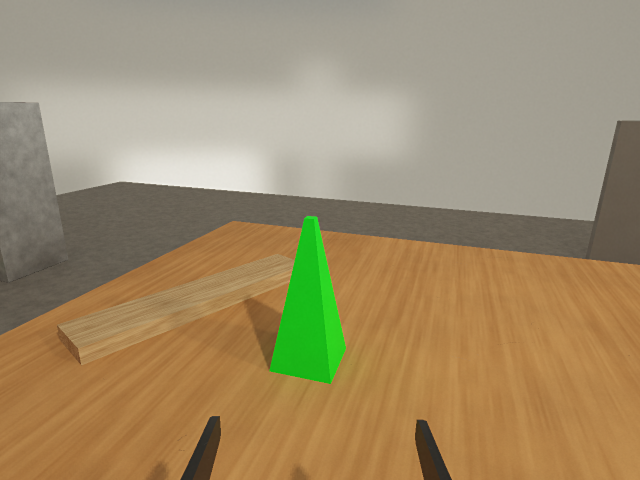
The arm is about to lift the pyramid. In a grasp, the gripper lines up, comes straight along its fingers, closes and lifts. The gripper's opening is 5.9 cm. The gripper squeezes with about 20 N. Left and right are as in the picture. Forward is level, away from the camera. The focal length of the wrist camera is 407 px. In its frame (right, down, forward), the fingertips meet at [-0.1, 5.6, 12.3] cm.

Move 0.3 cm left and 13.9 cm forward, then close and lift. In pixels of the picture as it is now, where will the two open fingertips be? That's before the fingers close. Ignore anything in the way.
[267, 260] and [361, 262]

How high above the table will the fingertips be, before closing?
7.4 cm

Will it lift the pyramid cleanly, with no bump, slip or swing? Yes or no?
Yes

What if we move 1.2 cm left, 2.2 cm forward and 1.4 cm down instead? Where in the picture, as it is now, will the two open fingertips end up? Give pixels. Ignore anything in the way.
[202, 408] and [364, 411]

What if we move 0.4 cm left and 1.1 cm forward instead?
[216, 398] and [395, 402]

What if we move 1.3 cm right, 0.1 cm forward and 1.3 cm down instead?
[265, 455] and [452, 458]

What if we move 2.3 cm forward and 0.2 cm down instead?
[235, 382] and [400, 385]

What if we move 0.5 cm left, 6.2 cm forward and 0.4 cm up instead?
[240, 313] and [373, 316]

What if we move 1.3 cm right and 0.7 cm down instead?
[265, 444] and [456, 447]

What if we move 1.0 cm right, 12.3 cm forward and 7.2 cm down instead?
[286, 373] and [378, 375]
